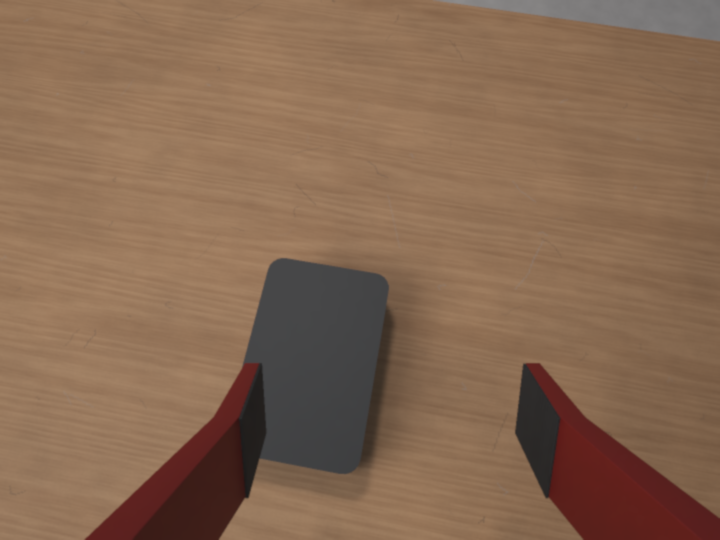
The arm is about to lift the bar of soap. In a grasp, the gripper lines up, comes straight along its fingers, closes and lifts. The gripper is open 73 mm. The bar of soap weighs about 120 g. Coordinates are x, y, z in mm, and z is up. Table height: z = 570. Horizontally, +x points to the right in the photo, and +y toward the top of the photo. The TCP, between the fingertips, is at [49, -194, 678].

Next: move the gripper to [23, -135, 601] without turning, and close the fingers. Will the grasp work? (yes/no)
yes
